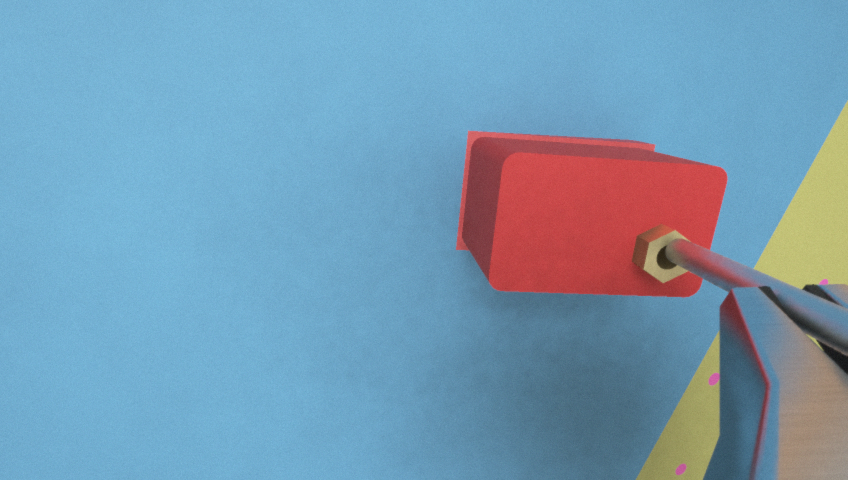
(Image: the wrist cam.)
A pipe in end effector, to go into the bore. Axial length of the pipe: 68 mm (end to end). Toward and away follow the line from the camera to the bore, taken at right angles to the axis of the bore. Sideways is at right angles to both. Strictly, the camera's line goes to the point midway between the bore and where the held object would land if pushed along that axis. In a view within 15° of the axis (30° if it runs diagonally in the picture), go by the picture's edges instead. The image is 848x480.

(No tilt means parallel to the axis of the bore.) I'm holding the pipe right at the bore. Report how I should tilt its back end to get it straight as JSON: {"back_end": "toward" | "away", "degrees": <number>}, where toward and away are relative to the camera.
{"back_end": "away", "degrees": 6}

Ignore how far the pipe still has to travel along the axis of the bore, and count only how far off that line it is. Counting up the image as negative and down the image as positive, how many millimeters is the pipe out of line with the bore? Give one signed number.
-2.4 mm

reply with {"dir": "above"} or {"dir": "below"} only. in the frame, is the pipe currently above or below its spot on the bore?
{"dir": "above"}

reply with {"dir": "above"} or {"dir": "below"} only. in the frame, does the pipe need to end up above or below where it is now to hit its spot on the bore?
{"dir": "below"}
